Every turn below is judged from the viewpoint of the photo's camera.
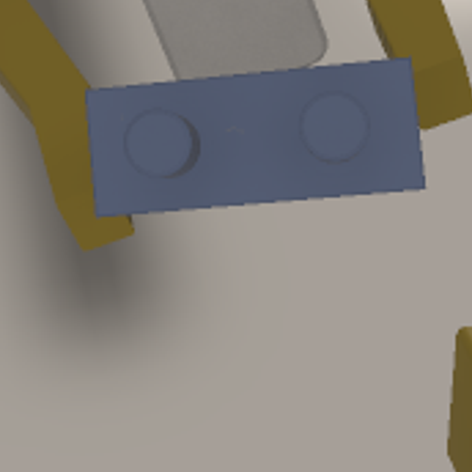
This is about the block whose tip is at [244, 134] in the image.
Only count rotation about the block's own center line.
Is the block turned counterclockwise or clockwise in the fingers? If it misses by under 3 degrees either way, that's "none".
Clockwise
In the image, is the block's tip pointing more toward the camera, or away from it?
Toward
